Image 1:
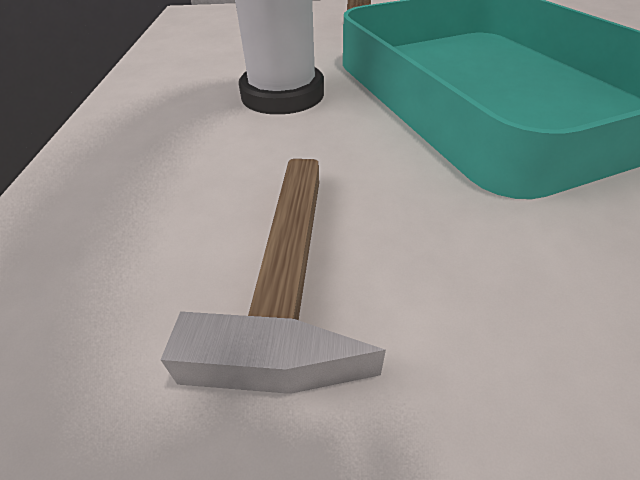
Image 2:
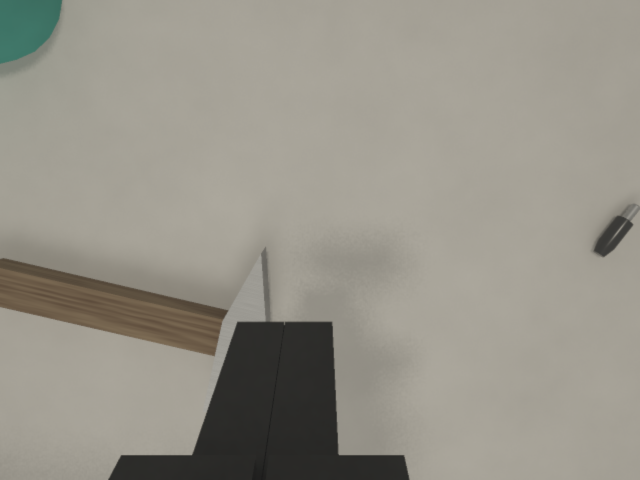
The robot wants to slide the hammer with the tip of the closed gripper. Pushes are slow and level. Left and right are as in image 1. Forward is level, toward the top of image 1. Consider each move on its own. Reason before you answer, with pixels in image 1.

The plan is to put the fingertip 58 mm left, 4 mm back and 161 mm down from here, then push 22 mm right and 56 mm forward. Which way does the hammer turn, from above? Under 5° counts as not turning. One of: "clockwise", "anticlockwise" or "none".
Center of mass: (262, 340)
Path: (265, 424) to (318, 312)
Looking along the push, its line passes 20 mm right of the center of mass.
Pushing on the right turns it counterclockwise.
Answer: anticlockwise

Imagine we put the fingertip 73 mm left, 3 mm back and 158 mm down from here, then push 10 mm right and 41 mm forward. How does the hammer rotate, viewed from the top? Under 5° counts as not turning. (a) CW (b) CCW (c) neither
Center of mass: (262, 340)
Path: (230, 422) to (263, 336)
Looking along the push, its line passes 1 mm right of the center of mass.
That leaves almost no lever to turn it.
Answer: c
